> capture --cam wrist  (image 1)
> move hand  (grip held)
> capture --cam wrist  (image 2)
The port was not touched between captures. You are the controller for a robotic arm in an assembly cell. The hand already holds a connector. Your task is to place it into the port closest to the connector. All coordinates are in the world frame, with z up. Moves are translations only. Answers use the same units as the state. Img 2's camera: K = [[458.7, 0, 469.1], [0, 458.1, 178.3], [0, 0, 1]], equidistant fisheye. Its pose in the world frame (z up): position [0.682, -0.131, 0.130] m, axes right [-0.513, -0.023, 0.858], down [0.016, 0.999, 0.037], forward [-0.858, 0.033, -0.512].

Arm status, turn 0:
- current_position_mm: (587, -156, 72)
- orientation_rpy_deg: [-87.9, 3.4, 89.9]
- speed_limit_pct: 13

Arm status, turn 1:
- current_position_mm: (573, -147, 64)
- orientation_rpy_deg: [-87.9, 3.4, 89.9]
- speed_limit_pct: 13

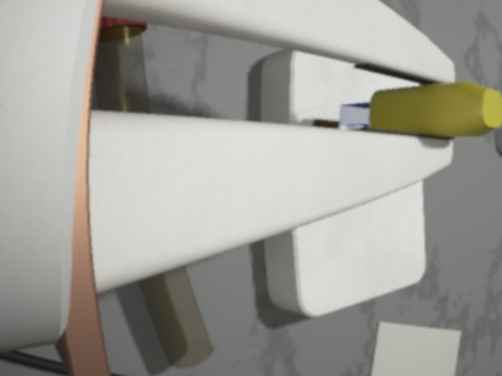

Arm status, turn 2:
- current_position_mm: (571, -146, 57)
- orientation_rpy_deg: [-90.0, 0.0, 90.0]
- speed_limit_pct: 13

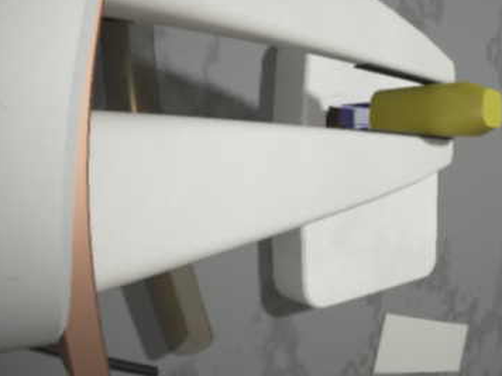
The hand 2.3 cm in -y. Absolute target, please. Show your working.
Now at (571, -146, 57)
Move by (0, -23, 0)
x: 571 + 0 = 571
y: -146 - 23 = -169
z: 57 + 0 = 57
So: (571, -169, 57)

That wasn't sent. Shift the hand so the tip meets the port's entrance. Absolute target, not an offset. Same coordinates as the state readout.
(571, -146, 52)
